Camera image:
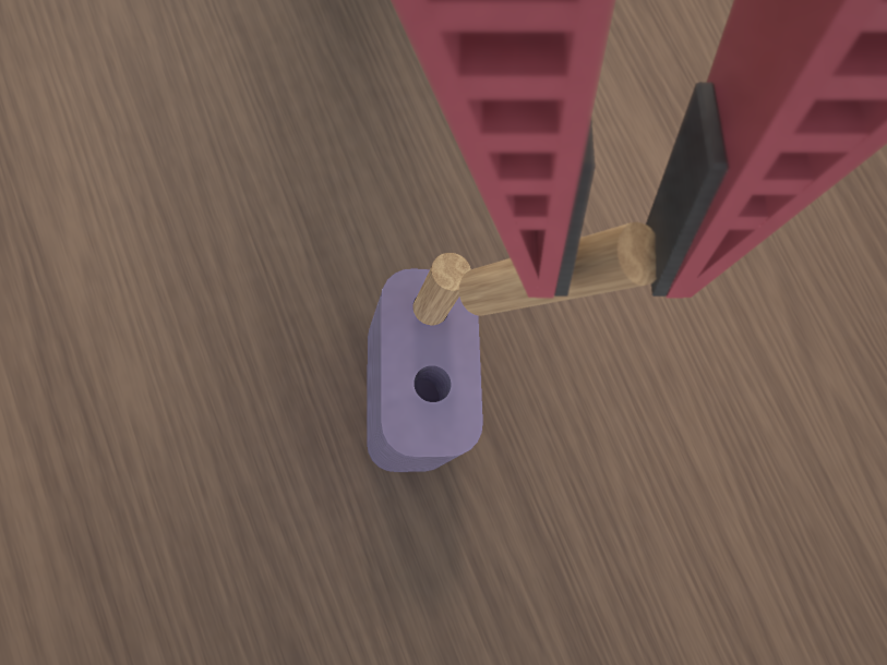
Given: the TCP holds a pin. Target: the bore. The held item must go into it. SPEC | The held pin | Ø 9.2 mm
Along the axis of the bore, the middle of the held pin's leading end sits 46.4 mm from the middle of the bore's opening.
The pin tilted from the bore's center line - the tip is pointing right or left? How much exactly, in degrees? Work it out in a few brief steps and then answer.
Tip at (479, 292)
30 mm back along its center line: (584, 266)
If it were straight, that would be at (527, 224)
The difference has a component of 61.6 px right
At about 6.11 px/mm, that's 61.6 / 6.11 = 10.1 mm
Its back end leans asin(10.1 / 30) = 20° that way, so its tip points left
=> 20° left

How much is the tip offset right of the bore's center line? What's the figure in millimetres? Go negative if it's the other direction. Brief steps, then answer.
Tip at (479, 292), bore at (432, 383)
Gap along the axis ≈ 46.4 mm
Pushed straight in, it lands at (434, 354)
Its miss has a component of 0.9 px right
Scale that way ≈ 3.88 px/mm
Offset = 0.9 / 3.88 = 0.2 mm
=> 0.2

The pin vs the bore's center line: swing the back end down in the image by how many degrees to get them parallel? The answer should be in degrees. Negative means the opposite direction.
-9

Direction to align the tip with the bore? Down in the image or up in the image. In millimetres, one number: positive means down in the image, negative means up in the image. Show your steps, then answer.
Tip at (479, 292), bore at (432, 383)
Gap along the axis ≈ 46.4 mm
Pushed straight in, it lands at (434, 354)
Its miss has a component of 29.9 px up in the image
Scale that way ≈ 3.81 px/mm
Offset = 29.9 / 3.81 = 7.8 mm
=> 7.8
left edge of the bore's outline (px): (413, 382)
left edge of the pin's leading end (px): (459, 288)
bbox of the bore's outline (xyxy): [414, 365, 450, 402]
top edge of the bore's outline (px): (433, 365)
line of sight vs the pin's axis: 35°
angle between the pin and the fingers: 39°
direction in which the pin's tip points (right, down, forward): [-0.57, 0.08, 0.82]
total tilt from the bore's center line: 22°
